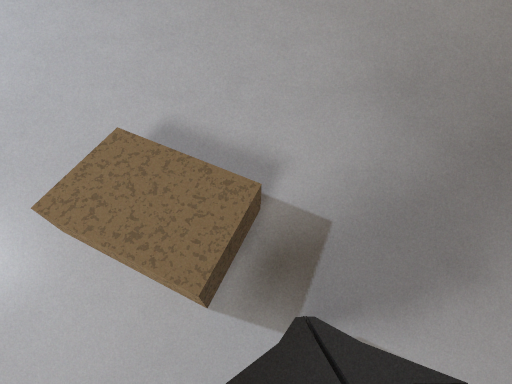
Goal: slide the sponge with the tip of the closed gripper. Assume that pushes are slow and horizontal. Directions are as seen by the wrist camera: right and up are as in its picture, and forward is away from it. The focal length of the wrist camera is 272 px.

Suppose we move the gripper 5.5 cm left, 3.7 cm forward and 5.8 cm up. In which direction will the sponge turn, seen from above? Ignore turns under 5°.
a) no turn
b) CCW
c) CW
b
